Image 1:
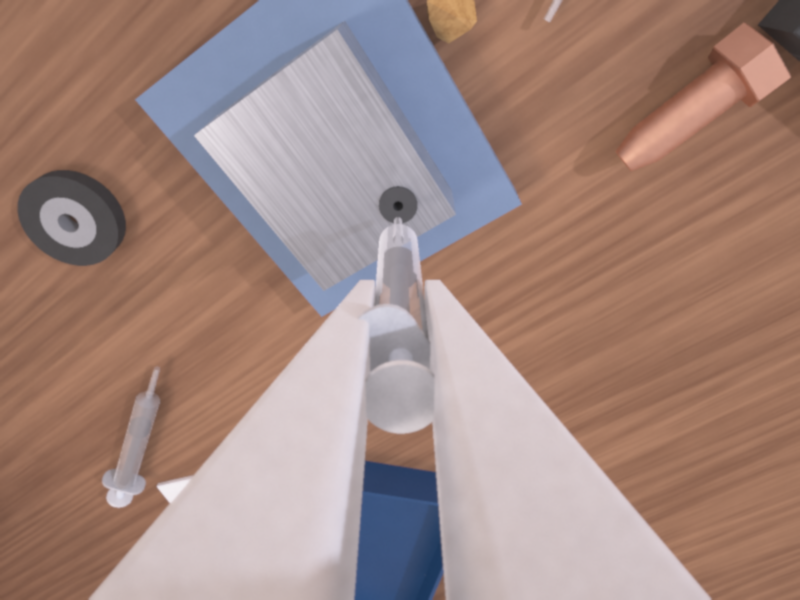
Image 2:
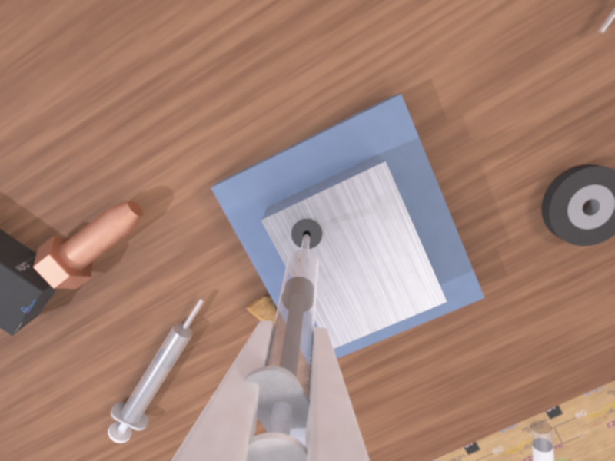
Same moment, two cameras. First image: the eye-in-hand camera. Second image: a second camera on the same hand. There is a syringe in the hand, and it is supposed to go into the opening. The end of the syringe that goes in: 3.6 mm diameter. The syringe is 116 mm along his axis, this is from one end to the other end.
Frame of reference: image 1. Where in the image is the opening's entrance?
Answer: [398, 206]

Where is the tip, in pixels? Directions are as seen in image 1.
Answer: [397, 221]

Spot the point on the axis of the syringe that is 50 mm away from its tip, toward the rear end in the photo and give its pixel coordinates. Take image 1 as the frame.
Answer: [398, 270]

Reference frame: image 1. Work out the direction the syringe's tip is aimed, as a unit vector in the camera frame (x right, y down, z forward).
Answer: [-0.01, -0.41, 0.91]

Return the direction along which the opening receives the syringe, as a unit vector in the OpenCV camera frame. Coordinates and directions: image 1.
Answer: [0.01, -0.53, 0.85]

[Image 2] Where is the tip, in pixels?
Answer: [306, 237]

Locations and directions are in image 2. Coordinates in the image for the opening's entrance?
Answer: [306, 234]

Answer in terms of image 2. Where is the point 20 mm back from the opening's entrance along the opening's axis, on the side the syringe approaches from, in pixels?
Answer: [305, 248]

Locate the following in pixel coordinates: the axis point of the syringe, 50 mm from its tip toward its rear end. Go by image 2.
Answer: [298, 297]

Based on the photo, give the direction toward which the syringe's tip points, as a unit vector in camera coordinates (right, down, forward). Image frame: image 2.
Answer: [0.06, -0.40, 0.91]

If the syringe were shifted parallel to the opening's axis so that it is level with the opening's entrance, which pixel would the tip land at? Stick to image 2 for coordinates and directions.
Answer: [307, 231]

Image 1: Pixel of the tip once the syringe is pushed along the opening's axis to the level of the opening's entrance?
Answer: [398, 210]

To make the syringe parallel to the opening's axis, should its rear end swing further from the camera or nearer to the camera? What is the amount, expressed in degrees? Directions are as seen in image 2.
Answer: Nearer, 7°

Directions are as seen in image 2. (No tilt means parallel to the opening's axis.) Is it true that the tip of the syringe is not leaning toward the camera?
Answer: No

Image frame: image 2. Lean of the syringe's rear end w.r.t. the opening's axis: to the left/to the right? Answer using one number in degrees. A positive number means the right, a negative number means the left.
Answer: -2

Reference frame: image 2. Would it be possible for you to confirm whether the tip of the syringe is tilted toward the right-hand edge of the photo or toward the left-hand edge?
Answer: It is tilted toward the right-hand edge.

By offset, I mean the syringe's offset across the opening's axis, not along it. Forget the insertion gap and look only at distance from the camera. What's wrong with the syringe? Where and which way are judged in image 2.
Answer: Too close to the camera.

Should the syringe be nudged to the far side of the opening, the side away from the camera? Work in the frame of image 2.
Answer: Yes

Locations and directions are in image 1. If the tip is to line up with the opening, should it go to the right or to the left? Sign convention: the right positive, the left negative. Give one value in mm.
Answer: -0.2
